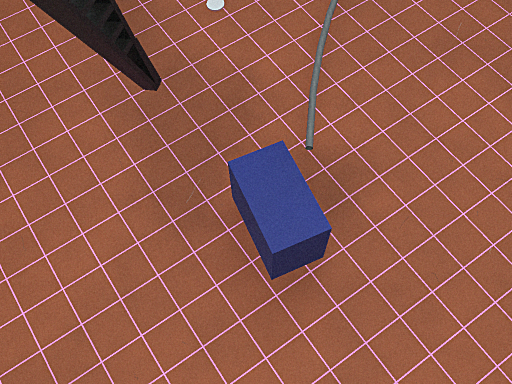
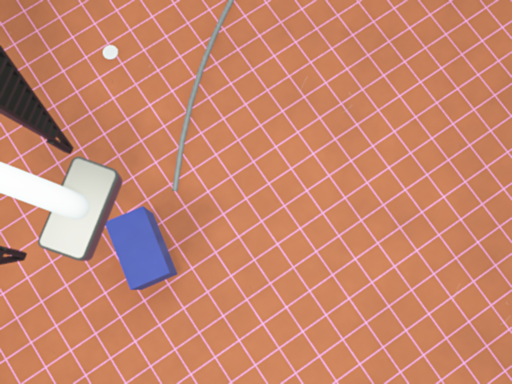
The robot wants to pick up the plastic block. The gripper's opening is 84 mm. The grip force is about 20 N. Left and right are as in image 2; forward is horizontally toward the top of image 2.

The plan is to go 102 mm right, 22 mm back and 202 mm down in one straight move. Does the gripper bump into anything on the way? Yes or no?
Yes
